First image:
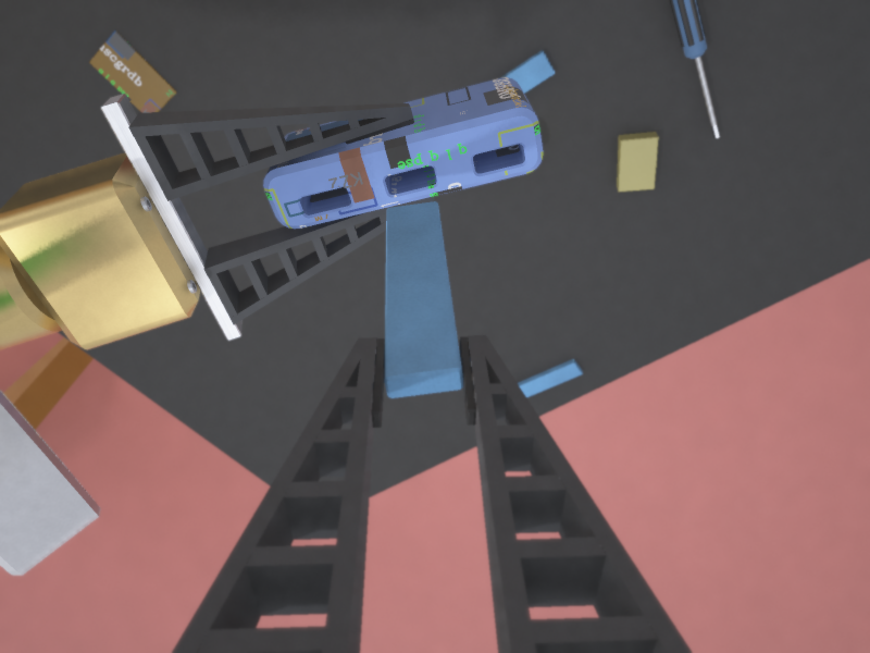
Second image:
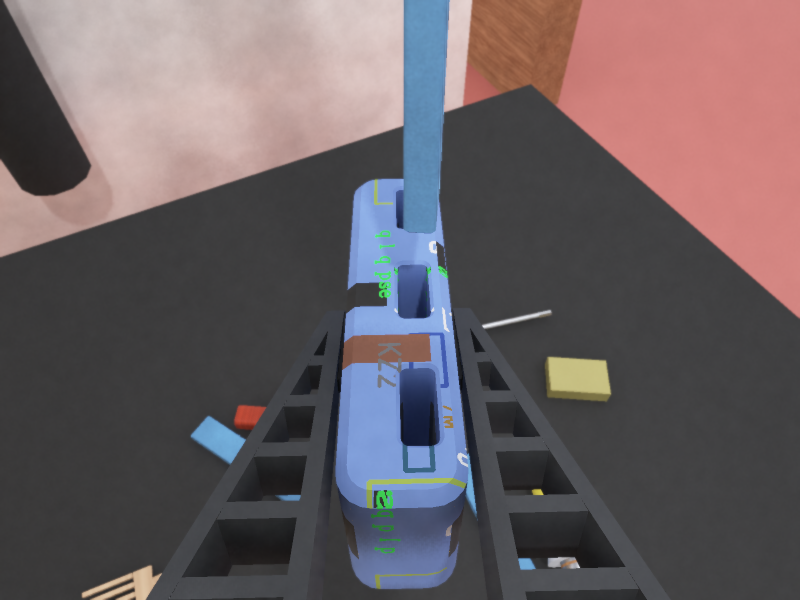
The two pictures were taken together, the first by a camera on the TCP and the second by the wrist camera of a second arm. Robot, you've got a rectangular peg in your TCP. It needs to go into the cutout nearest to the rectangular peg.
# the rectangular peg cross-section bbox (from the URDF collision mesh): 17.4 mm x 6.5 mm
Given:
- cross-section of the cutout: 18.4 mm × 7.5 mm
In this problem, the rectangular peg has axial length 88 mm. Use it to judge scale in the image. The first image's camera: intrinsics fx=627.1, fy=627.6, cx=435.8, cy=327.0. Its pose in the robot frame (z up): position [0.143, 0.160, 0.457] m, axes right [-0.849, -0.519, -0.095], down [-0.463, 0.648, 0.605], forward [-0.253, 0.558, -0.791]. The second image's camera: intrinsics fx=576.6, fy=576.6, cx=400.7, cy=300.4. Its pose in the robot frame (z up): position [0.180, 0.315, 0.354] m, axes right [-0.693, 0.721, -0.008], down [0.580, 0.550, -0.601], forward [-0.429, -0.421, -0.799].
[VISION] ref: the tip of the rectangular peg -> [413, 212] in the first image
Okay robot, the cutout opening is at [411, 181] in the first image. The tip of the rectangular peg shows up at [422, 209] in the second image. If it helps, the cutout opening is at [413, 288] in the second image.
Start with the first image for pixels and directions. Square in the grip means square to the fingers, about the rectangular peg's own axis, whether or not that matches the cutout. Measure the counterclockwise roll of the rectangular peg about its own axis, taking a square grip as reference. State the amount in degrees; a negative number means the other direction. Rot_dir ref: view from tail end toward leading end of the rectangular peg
7

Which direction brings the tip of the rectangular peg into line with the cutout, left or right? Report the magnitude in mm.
Left, 1 mm

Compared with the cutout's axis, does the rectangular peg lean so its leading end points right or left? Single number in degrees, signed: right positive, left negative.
-1

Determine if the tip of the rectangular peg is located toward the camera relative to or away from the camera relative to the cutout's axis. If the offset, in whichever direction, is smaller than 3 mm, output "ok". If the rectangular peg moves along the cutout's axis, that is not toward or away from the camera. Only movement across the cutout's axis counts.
ok

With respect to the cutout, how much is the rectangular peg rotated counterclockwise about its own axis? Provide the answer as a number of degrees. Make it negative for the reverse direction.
-7

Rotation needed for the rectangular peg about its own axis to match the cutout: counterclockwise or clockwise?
Counterclockwise
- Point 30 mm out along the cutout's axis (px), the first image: [411, 217]
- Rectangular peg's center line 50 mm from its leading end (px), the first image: [418, 293]
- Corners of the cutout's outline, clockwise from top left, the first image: [383, 177], [433, 165], [438, 184], [389, 196]
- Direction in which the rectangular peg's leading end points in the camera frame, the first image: [-0.06, -0.59, 0.81]
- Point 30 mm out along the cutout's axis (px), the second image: [414, 180]
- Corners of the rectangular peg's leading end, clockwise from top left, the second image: [413, 187], [436, 188], [432, 233], [406, 232]
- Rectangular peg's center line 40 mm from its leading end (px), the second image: [428, 4]
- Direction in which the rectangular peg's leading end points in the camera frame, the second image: [0.00, 0.72, 0.70]
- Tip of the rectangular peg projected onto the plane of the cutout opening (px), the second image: [420, 287]
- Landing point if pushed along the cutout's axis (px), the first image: [412, 185]
